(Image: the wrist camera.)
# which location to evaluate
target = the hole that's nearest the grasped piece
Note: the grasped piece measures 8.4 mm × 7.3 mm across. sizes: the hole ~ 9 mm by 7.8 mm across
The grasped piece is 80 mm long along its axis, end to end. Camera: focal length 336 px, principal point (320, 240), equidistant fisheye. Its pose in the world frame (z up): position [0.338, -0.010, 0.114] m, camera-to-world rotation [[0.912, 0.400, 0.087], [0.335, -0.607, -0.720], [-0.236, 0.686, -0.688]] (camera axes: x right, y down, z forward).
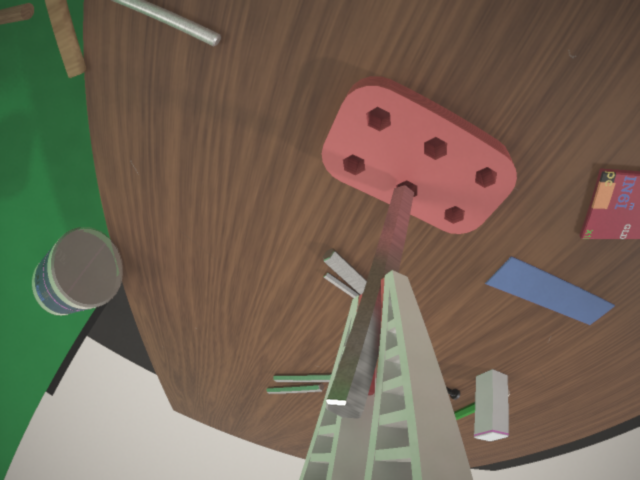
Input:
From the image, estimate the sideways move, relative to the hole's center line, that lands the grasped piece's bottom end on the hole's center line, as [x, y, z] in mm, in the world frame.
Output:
[1.3, 0.0, 0.0]
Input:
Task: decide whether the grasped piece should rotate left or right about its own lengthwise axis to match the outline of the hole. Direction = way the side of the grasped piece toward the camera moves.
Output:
Left
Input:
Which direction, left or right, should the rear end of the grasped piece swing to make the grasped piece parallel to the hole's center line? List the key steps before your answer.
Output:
Leading end at (403, 194)
50 mm back along its center line: (377, 298)
If it were straight, that would be at (391, 311)
The difference has a component of 15.0 px left
At about 3.98 px/mm, that's 15.0 / 3.98 = 3.8 mm
Its rear end leans asin(3.8 / 50) = 4° that way, so its leading end points right
Answer: Right
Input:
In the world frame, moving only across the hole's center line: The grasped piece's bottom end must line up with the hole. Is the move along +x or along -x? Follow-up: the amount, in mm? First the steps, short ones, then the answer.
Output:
Move right ≈ 1.1 mm, along [0.90, 0.44, 0.00]
Move farther from the camera ≈ 0.6 mm, along [0.44, -0.90, 0.00]
x: 1.1 × 0.9 + 0.6 × 0.44 = 1.3 mm
Answer: 1.3 mm +x
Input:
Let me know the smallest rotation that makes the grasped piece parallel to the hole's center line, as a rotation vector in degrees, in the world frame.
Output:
[3, 6, 0]
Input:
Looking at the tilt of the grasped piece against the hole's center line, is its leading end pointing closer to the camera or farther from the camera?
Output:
Farther
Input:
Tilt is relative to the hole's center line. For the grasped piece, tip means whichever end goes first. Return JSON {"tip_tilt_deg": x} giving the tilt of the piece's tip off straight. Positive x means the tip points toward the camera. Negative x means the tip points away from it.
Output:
{"tip_tilt_deg": -5}
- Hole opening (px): (406, 190)
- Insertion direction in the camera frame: [0.24, -0.69, 0.69]
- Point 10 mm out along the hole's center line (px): (405, 207)
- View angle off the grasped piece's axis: 31 deg
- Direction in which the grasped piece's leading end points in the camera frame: [0.32, -0.61, 0.73]
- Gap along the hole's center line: 3.6 mm
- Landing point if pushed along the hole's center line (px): (403, 188)
